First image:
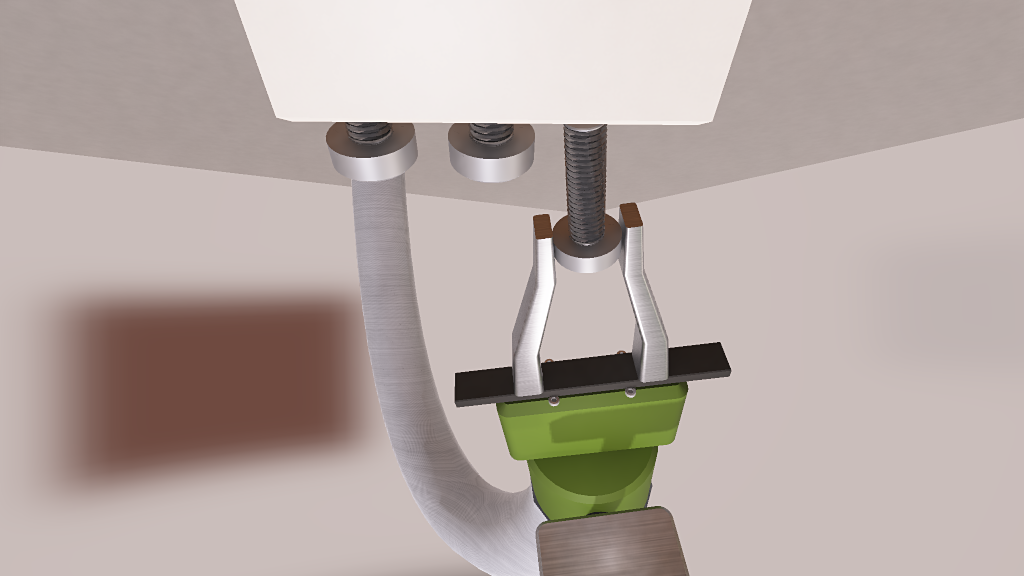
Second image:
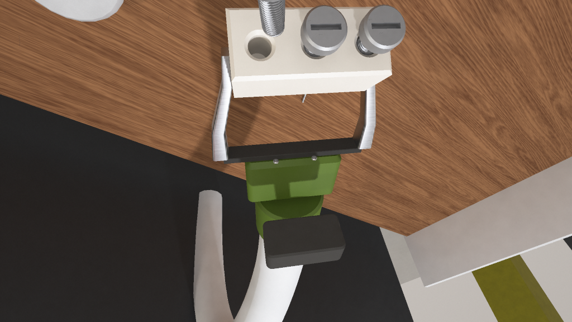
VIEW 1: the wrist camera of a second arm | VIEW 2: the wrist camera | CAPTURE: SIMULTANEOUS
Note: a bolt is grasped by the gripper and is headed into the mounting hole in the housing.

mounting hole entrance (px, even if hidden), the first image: (619, 88)
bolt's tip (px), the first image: (585, 117)
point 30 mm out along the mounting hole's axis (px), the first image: (602, 188)
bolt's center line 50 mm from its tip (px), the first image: (586, 249)
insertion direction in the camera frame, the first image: [0.01, -0.67, -0.74]
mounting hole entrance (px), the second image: (260, 45)
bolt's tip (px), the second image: (273, 26)
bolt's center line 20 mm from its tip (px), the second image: (271, 4)
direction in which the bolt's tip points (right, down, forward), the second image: [-0.01, 0.01, 1.00]
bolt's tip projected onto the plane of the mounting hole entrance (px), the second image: (271, 35)
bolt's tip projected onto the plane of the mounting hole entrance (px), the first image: (590, 77)

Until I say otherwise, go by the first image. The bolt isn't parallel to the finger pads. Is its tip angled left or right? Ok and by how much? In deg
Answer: 0°

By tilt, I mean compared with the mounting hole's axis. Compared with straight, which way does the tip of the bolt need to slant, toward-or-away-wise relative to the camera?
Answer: Away from the camera

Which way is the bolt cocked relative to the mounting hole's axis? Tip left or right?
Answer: left

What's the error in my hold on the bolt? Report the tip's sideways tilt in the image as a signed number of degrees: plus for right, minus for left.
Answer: -7°

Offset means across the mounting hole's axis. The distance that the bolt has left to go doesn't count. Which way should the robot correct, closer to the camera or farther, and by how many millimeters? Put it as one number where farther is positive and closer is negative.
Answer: -4.1 mm

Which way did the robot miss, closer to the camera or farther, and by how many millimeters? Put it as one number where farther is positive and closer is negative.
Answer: +4.1 mm

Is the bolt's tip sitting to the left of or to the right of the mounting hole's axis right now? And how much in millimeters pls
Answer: left, 7.7 mm

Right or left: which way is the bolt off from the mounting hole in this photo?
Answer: It's off to the left.

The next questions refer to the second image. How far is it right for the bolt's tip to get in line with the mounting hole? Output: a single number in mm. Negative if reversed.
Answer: -5.1
